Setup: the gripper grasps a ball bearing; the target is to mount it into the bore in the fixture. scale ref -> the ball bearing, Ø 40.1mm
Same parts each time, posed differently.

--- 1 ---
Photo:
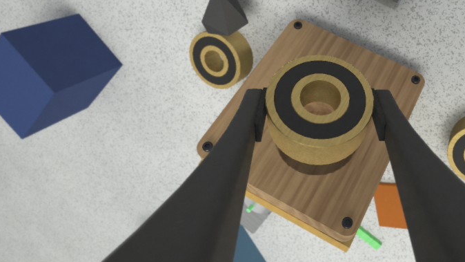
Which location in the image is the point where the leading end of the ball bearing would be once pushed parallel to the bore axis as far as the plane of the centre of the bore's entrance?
(316, 151)

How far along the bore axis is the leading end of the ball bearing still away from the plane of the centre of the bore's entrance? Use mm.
37.6 mm

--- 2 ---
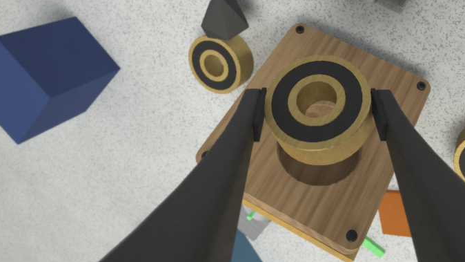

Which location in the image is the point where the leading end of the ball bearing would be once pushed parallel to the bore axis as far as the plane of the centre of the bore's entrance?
(320, 147)

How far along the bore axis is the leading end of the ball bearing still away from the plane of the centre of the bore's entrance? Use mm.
33.6 mm

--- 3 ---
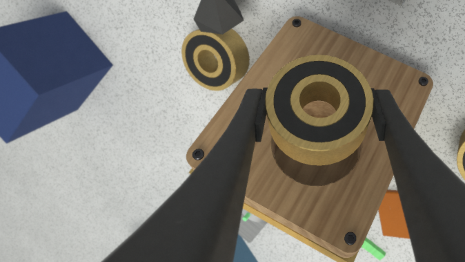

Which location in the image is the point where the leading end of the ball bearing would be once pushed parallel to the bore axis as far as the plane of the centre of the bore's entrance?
(317, 140)

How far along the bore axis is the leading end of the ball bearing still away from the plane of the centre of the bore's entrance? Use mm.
24.7 mm

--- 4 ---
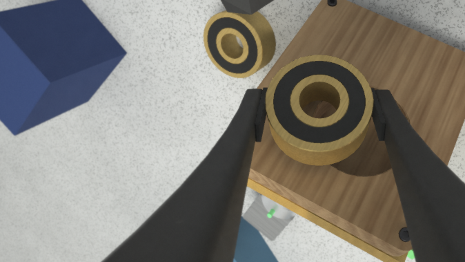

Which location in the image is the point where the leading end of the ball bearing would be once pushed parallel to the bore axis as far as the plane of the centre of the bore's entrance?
(319, 122)

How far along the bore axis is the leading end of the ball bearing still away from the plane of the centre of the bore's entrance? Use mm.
5.0 mm

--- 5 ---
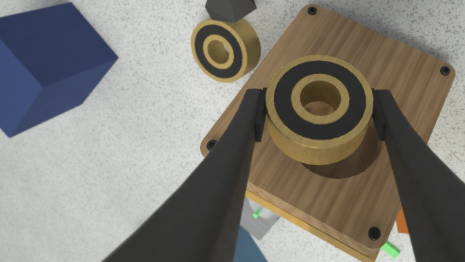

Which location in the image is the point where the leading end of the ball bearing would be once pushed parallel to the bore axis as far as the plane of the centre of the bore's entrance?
(317, 132)

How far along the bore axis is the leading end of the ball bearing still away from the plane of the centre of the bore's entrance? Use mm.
14.7 mm
